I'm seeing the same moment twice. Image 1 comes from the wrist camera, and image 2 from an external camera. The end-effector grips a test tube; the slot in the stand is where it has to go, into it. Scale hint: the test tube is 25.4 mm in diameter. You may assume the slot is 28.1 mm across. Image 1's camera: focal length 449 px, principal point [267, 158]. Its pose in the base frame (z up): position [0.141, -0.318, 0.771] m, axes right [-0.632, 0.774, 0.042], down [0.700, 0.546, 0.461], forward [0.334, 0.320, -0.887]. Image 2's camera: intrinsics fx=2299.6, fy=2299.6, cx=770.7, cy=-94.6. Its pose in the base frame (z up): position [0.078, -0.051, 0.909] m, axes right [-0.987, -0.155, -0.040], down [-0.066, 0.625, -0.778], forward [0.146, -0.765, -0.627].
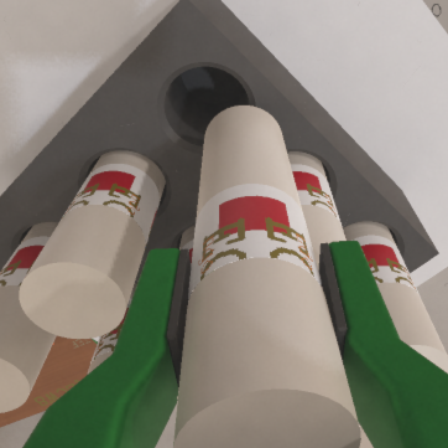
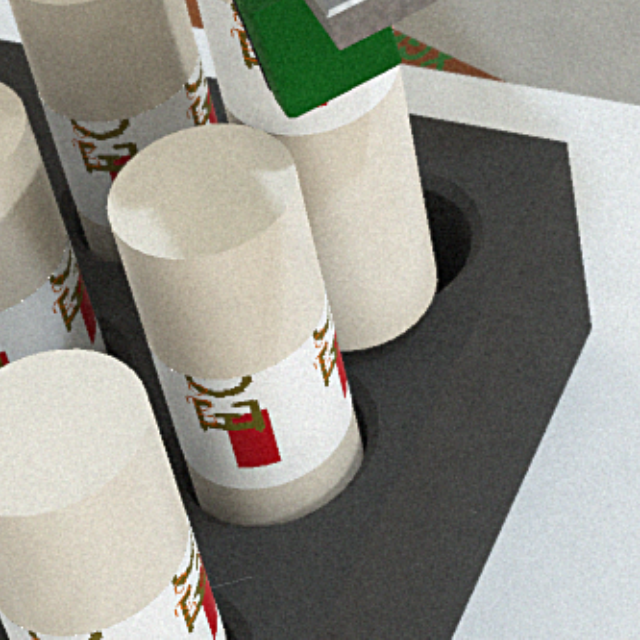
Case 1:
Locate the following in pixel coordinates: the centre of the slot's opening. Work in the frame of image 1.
[206, 110]
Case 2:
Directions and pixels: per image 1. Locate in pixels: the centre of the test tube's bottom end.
[243, 140]
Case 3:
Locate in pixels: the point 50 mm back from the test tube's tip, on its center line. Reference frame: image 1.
[251, 234]
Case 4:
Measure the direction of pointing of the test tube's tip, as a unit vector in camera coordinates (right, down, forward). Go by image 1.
[-0.08, -0.46, 0.88]
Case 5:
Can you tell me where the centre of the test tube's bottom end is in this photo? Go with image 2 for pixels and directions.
[356, 290]
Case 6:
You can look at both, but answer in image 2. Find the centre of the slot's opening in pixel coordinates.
[384, 239]
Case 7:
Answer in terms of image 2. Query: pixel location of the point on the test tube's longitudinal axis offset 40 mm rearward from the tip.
[318, 113]
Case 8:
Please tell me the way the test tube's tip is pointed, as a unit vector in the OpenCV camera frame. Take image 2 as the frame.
[0.02, 0.76, 0.65]
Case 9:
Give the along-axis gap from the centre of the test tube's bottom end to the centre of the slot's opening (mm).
4 mm
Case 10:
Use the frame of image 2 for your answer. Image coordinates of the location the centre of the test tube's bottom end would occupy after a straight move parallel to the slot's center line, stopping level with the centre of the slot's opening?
[360, 308]
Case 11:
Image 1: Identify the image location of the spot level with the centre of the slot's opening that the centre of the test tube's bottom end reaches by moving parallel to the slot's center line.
[243, 135]
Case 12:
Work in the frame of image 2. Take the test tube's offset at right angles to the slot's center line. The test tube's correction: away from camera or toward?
Away from the camera.
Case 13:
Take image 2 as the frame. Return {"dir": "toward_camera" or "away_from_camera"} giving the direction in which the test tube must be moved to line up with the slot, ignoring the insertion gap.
{"dir": "away_from_camera"}
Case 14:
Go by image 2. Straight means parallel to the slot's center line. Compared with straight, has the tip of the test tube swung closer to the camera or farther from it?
farther
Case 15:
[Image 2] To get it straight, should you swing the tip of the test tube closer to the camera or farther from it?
closer
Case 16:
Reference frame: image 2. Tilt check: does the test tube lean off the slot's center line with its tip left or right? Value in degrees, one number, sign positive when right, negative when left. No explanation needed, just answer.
-0.4
